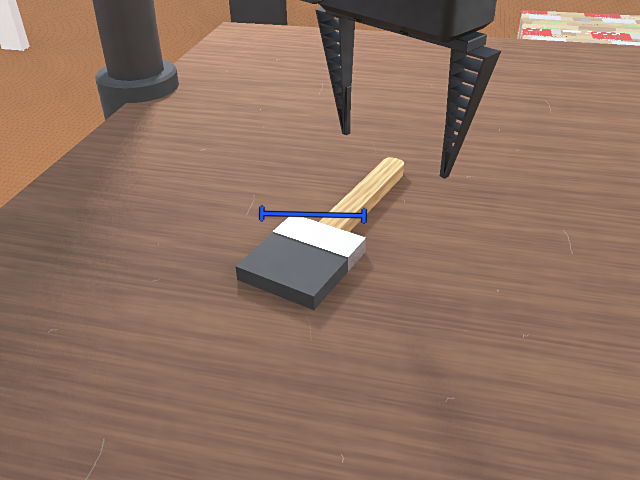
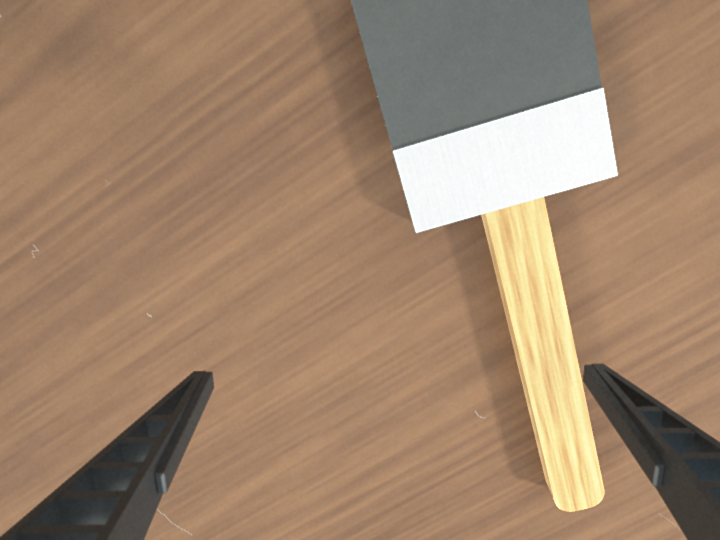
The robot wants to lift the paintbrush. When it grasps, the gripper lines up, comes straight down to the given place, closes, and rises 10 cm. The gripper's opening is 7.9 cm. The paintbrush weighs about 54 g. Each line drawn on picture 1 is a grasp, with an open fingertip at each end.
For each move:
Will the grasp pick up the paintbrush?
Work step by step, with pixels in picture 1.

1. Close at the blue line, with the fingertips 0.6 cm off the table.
Open fingertips: (261, 213) and (364, 215)
Way in: clear.
The fingers overlap it by 0.6 cm from their tips.
Width at the pads: 1.8 cm
Once gripped, the pads press on it about 10° from head-on.
Weight: about 54 g
Center of mass: (327, 234), 2.8 cm horizontally from the middle of where it's gripped
The pads can hold that.
Answer: Yes
